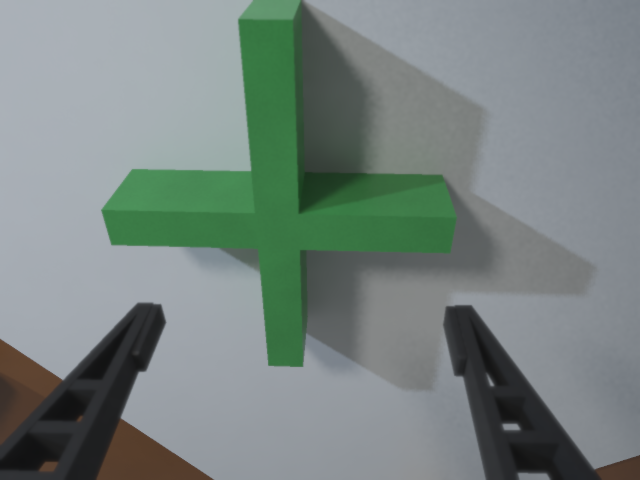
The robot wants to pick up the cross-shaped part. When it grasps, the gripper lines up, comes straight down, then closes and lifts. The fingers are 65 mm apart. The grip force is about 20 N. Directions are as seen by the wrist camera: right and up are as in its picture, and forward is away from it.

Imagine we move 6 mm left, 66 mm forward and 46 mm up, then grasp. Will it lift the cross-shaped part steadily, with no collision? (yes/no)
yes

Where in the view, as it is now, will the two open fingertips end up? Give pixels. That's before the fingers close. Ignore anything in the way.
(203, 161) and (382, 160)

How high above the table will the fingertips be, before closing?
20 mm

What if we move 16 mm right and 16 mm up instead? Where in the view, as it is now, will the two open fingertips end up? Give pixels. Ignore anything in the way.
(234, 244) and (515, 244)

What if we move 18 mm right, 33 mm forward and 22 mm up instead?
(257, 223) and (477, 222)
